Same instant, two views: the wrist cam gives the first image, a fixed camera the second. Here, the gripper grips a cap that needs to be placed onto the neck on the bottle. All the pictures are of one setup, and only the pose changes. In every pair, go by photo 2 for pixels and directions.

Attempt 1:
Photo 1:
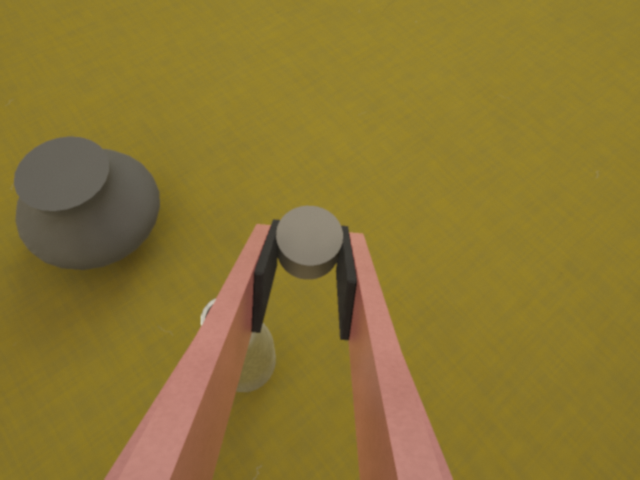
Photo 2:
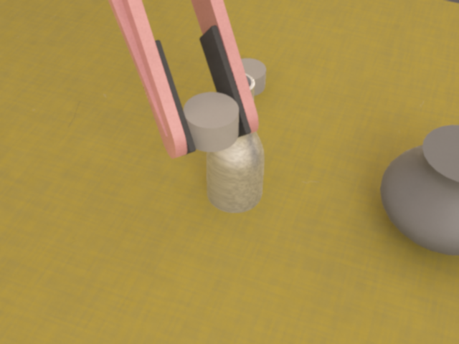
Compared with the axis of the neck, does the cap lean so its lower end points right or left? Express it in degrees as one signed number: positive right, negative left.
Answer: +1
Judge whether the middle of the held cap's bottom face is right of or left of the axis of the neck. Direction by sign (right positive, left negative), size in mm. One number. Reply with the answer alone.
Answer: -10
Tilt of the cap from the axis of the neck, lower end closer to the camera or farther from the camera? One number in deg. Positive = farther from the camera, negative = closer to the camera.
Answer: 0
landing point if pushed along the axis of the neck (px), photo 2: [211, 134]
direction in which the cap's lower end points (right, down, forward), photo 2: [-0.01, 0.70, 0.72]

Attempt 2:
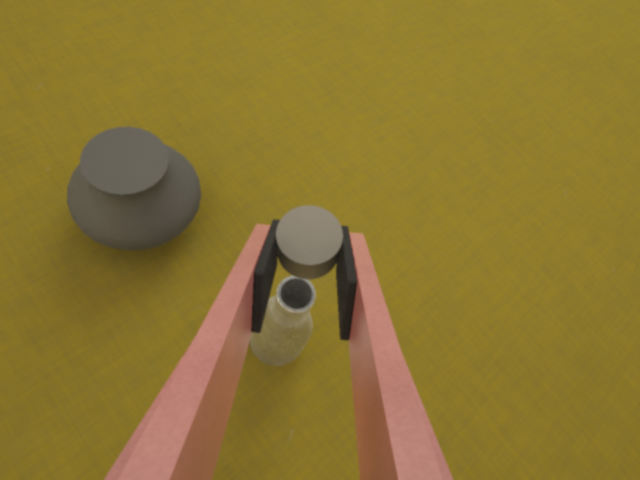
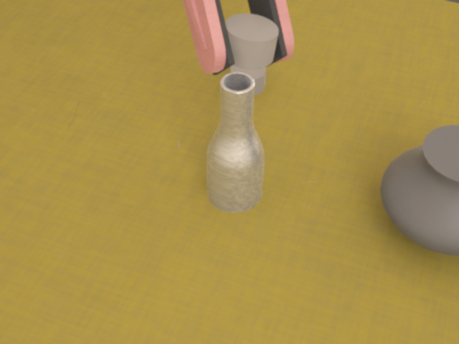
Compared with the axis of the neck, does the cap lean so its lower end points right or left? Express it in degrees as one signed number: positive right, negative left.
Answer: -6
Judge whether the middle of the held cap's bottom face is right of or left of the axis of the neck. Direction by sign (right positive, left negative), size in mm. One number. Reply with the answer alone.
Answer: +3
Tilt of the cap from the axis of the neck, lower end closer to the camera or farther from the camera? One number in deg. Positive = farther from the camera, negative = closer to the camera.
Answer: -4
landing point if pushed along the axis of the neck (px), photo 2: [245, 93]
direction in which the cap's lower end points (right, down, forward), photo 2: [-0.13, 0.74, 0.66]

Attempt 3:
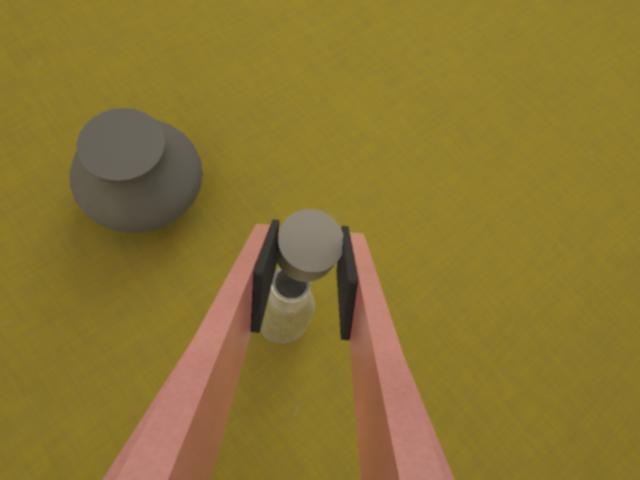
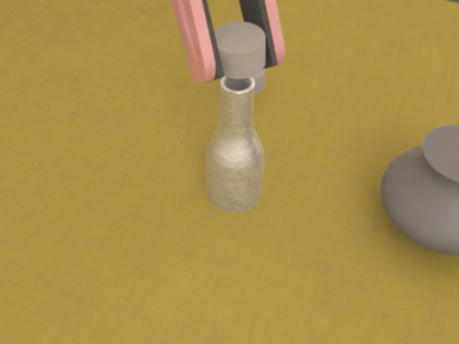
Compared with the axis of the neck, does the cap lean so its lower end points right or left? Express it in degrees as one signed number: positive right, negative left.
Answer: +3
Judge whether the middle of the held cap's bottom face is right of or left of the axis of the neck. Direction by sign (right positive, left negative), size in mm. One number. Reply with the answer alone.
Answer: 0
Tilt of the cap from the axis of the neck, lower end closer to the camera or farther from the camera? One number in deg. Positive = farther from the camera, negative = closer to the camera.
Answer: +2
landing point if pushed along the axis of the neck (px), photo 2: [238, 93]
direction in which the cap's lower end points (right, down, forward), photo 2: [0.04, 0.68, 0.73]

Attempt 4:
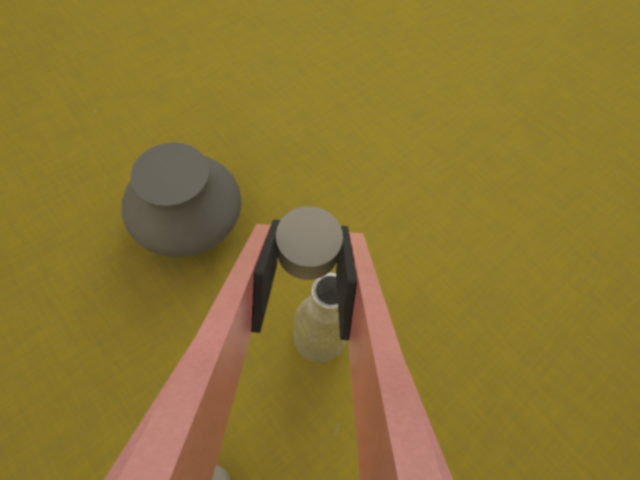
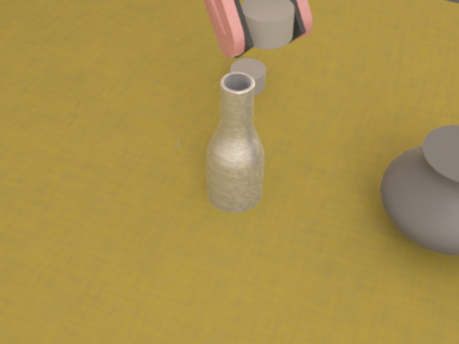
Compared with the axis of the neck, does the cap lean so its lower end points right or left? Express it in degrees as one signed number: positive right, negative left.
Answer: +1
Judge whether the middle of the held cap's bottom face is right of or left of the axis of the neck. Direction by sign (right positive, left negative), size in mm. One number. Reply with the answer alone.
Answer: +10
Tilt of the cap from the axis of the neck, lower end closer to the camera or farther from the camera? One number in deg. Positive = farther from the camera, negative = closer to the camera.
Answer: -1
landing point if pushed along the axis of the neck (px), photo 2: [263, 81]
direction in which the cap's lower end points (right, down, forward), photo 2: [0.00, 0.72, 0.70]
